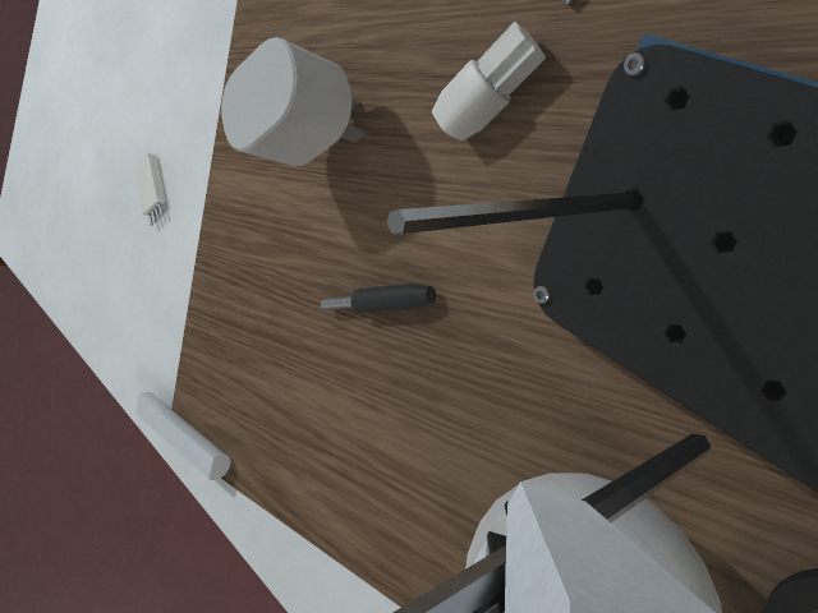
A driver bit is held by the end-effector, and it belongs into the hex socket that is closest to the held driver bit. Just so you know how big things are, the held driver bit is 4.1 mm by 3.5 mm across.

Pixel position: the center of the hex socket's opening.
x=772, y=391
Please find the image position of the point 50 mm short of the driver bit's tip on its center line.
x=543, y=546
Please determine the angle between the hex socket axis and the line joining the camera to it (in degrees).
23°
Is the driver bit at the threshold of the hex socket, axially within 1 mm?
No
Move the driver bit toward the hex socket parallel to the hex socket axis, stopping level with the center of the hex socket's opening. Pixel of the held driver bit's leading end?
x=764, y=392
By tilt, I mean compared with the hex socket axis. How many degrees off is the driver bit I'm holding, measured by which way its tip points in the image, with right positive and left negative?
-2°
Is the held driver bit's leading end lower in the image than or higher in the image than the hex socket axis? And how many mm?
Lower, 0.6 mm
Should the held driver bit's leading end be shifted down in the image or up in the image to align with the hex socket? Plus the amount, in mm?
Up, 0.6 mm
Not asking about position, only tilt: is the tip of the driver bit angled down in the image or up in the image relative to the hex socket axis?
Down
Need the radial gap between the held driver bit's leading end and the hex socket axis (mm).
1.5 mm
